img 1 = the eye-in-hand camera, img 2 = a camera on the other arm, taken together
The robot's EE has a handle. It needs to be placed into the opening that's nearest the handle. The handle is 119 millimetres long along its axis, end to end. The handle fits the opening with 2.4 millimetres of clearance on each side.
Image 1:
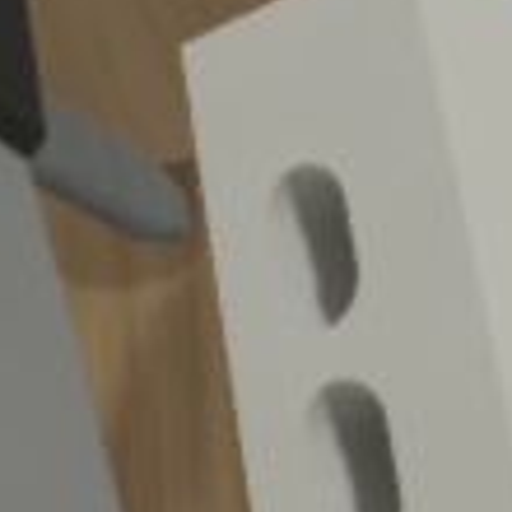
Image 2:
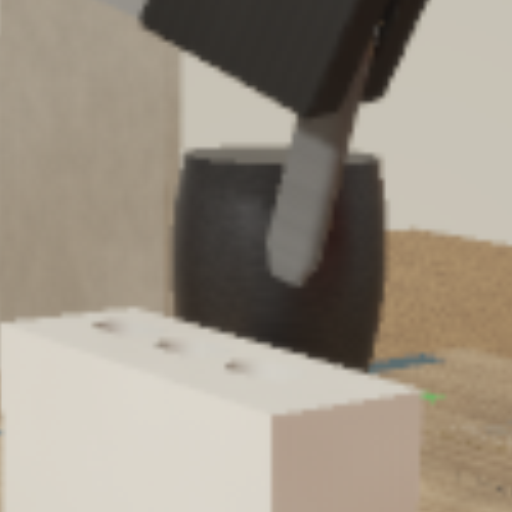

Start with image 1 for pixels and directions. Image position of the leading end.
(176, 215)
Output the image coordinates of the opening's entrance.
(310, 245)
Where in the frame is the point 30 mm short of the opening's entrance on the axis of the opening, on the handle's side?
(37, 167)
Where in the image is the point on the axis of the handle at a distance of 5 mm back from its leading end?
(127, 188)
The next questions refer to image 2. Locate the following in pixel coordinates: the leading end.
(286, 278)
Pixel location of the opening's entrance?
(265, 370)
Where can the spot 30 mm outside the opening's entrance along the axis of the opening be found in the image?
(270, 148)
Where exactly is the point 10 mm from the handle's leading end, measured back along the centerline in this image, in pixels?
(303, 209)
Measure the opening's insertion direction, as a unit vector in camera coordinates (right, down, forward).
[-0.03, 0.98, 0.21]
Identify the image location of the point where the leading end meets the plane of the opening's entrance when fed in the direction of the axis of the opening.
(284, 368)
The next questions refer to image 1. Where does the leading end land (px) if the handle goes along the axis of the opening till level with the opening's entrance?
(284, 246)
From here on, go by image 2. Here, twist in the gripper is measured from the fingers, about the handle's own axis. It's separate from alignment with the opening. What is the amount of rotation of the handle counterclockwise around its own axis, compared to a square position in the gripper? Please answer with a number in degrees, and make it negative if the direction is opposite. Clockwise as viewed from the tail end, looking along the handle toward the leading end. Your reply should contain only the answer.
-11
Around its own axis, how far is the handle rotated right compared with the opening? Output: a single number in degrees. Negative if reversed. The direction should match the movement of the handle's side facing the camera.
16
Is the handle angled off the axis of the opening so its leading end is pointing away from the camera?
Yes
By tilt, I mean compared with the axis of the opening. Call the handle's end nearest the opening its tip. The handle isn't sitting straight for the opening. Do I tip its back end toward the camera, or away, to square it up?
Away
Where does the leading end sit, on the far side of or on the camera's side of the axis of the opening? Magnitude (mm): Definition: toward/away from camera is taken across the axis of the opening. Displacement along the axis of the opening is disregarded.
1.0 mm to the far side
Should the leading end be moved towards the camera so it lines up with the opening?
Yes
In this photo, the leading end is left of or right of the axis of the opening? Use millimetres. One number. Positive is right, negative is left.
2.6
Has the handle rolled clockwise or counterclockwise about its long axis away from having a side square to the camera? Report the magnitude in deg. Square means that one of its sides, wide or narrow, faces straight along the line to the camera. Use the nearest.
Can't tell exactly from this view: somewhere between 50 degrees clockwise and 11 degrees clockwise. I'd look again from closer, or from another side.
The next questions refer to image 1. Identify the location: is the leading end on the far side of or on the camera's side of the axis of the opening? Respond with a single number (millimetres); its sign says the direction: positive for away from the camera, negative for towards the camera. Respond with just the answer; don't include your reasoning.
2.7
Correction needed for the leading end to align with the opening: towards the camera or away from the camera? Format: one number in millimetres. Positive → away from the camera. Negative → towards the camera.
-2.7
